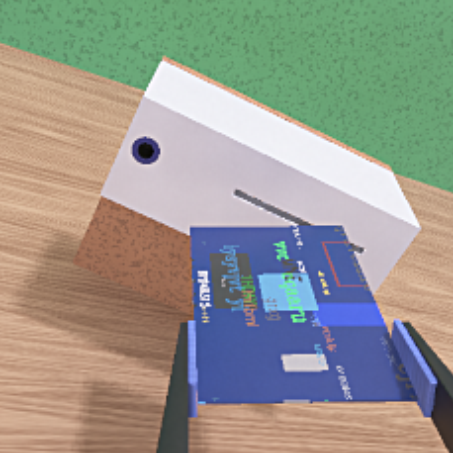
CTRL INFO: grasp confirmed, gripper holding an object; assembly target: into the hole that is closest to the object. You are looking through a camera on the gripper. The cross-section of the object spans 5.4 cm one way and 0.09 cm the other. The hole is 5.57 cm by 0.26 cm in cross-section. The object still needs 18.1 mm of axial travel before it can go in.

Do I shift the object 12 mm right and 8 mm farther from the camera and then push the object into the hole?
Not yet. Tilt the object's back end 5° left and 4° closer to the camera, pivoting on its leading end. Roll it 25° clockwise, as seen from its back end. Then make that move, and push it straight in.
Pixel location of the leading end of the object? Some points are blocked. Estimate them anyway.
(266, 227)
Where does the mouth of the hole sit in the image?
(299, 222)
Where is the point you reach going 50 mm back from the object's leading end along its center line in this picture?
(286, 312)
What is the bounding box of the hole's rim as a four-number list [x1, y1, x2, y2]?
[232, 189, 364, 254]
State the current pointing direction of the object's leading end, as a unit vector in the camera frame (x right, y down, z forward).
[-0.02, -0.52, 0.86]
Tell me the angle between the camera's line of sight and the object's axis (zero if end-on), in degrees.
31°
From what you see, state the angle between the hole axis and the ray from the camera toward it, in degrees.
26°
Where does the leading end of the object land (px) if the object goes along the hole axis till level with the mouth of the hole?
(265, 206)
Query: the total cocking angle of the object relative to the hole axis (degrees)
7°
